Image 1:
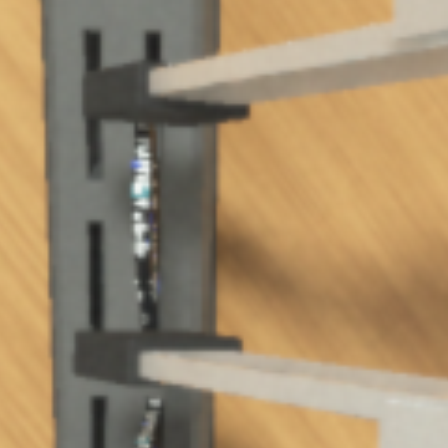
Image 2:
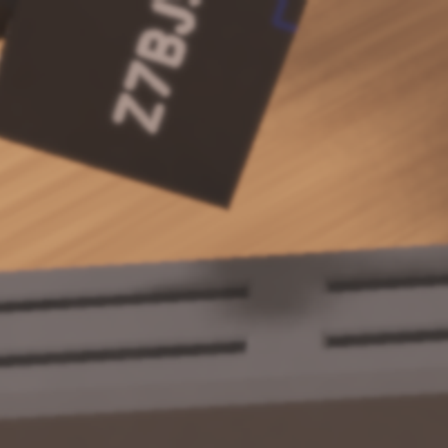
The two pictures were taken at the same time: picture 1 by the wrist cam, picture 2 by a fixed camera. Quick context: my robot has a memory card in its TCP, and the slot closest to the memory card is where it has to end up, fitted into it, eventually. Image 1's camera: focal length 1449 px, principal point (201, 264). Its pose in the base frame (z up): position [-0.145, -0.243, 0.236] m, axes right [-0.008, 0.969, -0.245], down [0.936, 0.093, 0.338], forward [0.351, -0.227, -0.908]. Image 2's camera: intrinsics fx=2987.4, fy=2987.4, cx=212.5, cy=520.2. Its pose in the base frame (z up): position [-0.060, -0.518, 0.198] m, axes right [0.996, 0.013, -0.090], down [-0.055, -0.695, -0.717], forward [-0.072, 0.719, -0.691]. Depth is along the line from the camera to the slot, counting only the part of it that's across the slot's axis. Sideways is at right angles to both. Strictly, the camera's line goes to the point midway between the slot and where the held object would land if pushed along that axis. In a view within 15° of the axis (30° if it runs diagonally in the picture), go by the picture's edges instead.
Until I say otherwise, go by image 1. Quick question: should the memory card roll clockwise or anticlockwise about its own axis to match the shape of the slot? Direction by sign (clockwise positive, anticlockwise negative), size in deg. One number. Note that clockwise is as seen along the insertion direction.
+1
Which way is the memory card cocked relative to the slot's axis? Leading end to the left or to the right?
Left
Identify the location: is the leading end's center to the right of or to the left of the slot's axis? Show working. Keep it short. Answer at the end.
Leading end at (149, 131), slot at (153, 109)
Gap along the axis ≈ 13.0 mm
Pushed straight in, it lands at (159, 109)
Its miss has a component of 5.7 px to the right
Scale that way ≈ 6.37 px/mm
Offset = 5.7 / 6.37 = 0.9 mm
=> Right
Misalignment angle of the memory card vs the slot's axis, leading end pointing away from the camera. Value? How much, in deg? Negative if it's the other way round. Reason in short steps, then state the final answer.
Leading end at (149, 131)
30 mm back along its center line: (145, 273)
If it were straight, that would be at (120, 192)
The difference has a component of 69.0 px further from the camera
At about 7.08 px/mm, that's 69.0 / 7.08 = 9.7 mm
Its back end leans asin(9.7 / 30) = 19° that way, so its leading end points nearer to the camera
=> -19
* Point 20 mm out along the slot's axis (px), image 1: (136, 144)
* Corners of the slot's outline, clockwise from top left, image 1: (145, 32), (160, 33), (160, 183), (145, 183)
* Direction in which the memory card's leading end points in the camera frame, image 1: [-0.01, -0.70, 0.72]
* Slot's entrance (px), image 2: (117, 297)
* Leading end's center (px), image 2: (103, 167)
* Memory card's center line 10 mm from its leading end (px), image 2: (137, 69)
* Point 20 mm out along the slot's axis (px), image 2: (93, 103)
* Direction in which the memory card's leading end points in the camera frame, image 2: [-0.33, 0.82, 0.47]
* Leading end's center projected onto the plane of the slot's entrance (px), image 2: (118, 291)
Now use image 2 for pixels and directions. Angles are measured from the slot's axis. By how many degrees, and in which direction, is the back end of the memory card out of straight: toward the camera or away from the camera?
3°, away from the camera
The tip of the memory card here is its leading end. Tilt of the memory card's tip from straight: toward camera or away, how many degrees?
Toward, 3°
